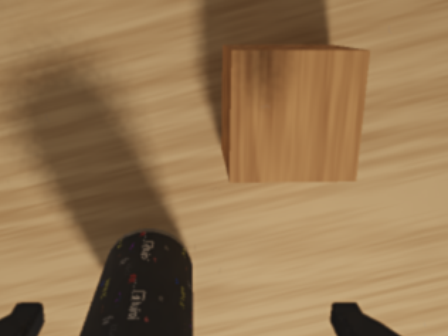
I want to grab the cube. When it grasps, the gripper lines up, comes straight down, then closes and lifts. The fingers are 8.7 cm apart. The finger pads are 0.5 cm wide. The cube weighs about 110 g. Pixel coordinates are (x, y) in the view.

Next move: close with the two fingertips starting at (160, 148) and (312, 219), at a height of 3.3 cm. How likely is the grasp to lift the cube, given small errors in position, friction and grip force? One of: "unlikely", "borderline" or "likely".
unlikely
